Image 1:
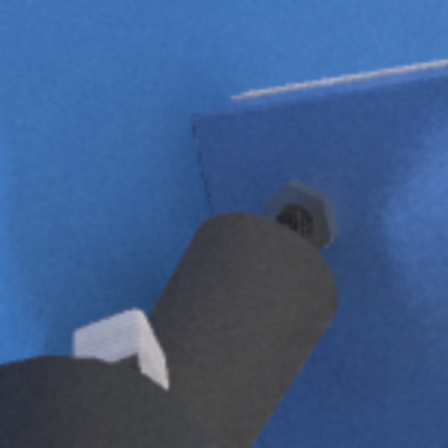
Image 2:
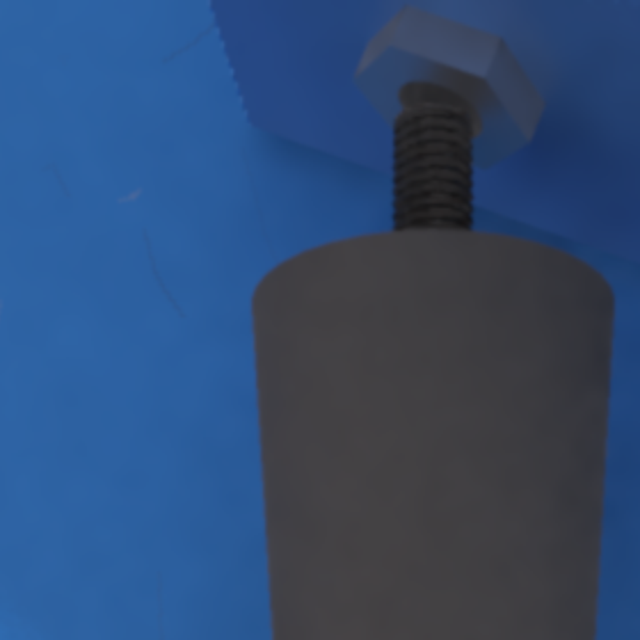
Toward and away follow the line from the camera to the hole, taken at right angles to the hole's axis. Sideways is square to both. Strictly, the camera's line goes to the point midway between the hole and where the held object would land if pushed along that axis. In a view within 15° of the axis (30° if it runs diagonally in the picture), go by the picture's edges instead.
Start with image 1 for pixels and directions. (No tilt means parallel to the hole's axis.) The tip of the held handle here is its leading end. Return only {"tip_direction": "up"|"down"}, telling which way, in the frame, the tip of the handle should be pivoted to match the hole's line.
{"tip_direction": "down"}
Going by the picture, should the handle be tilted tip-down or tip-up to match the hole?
tip-down
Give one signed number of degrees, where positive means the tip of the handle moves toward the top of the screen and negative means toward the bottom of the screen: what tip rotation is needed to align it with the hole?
-20
